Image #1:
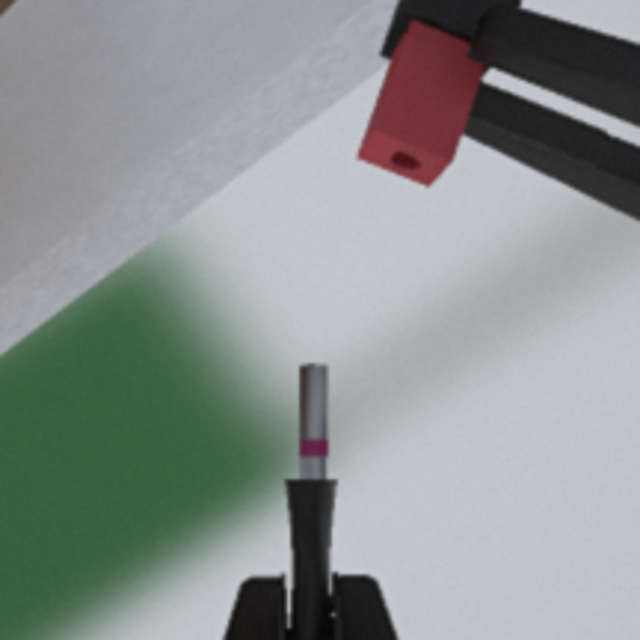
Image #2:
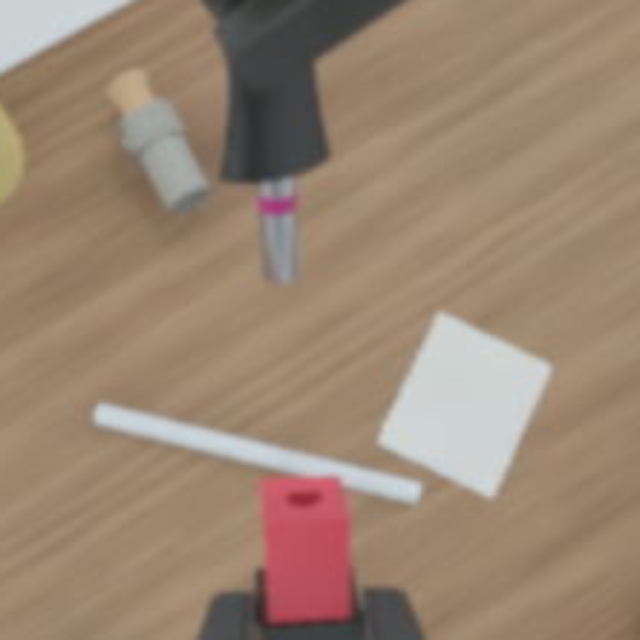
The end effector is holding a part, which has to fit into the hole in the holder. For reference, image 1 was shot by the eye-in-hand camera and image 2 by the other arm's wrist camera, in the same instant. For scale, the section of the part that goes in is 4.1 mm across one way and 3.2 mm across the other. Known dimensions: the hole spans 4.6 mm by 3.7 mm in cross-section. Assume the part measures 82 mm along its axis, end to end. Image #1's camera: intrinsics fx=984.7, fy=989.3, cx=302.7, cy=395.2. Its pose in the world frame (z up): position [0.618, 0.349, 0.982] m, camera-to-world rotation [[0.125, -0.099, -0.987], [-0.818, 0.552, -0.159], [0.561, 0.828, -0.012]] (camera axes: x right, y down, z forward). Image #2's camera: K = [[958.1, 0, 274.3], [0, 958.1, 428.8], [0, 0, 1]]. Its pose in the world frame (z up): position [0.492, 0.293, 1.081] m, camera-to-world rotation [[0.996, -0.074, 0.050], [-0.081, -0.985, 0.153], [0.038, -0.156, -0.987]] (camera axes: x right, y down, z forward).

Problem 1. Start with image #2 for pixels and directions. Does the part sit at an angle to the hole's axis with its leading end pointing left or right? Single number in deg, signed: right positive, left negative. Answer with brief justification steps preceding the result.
Leading end at [280, 274]
20 mm back along its center line: [273, 107]
If it were straight, that would be at [272, 85]
The difference has a component of 0.9 px right
At about 10.08 px/mm, that's 0.9 / 10.08 = 0.1 mm
Its rear end leans asin(0.1 / 20) = 0° that way
So: 0
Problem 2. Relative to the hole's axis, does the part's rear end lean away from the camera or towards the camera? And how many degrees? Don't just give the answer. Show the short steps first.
If it were straight, the part would be seen about 72° from end-on
It's seen about 52° from end-on
Its rear end leans 72 - 52 = 20° towards the camera, so its leading end points away from the camera
So: 20° towards
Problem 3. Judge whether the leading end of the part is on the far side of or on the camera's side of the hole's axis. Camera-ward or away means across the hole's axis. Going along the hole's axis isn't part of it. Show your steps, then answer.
Image #2: leading end at [280, 274], hole at [303, 497]
Image #1: leading end at [311, 365], hole at [402, 160]
Let g be the gap along the axis, d the offset away from image #2's camera, and s the offset to the right in image #2
s ≈ -1.8 mm
In image #2 it looks 25.0 mm out along the axis: 0.85 g + 0.53 d = 25.0
In image #1 it looks -2.4 mm across the axis (right is positive): -0.98 d + 0.18 s = -2.4
Solving: g = 28.1 mm, d = 2.1 mm
So: far side
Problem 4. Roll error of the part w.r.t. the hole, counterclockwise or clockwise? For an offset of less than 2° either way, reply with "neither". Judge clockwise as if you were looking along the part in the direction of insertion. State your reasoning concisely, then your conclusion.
Across its leading end, its midline runs from [263, 279] to [296, 269]
Matched to the hole, that would run from [262, 275] to [298, 272]
So it's rolled about 20° counterclockwise
So: counterclockwise
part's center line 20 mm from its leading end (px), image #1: [311, 530]
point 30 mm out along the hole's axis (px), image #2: [295, 262]
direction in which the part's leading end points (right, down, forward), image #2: [0.04, 0.68, 0.73]
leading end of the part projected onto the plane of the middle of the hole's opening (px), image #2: [289, 489]
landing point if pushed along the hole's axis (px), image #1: [383, 158]
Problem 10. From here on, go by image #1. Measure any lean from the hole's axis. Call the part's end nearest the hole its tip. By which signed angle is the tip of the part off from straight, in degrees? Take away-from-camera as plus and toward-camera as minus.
-3°
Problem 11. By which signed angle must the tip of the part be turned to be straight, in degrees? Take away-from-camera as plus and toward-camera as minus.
+3°
